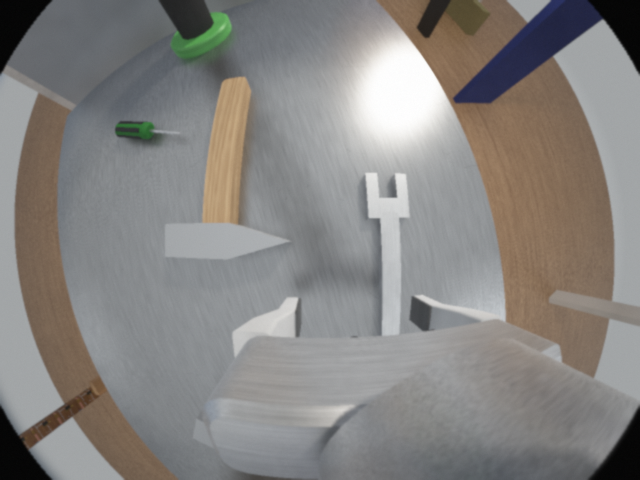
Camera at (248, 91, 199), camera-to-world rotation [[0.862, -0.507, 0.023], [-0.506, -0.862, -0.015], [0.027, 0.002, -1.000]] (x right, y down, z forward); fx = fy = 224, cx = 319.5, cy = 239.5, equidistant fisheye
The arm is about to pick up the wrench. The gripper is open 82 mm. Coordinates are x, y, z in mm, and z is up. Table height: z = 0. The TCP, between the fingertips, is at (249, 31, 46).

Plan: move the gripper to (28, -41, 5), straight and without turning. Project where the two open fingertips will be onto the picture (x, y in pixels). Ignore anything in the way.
(188, 414) and (247, 427)

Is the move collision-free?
No.
